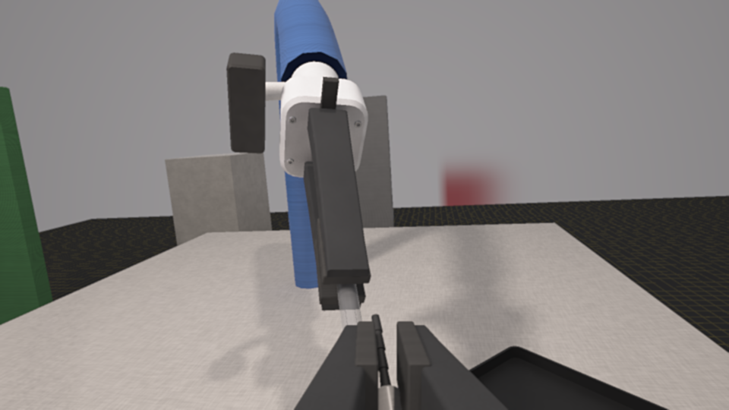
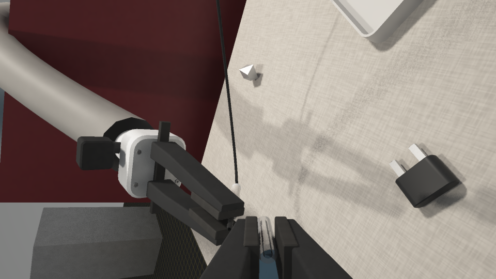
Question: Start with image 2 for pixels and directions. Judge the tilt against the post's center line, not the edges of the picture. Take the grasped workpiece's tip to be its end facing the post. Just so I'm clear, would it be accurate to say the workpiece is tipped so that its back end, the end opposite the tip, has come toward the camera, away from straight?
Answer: Yes

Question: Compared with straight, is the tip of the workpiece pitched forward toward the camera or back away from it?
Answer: The tip is pitched back away from the camera.

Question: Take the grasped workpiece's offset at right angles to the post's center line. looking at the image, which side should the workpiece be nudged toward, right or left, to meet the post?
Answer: left

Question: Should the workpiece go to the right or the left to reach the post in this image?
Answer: The left

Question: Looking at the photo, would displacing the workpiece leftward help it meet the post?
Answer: Yes

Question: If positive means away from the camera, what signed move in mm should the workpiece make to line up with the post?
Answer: +5 mm

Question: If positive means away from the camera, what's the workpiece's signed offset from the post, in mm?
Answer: -5 mm
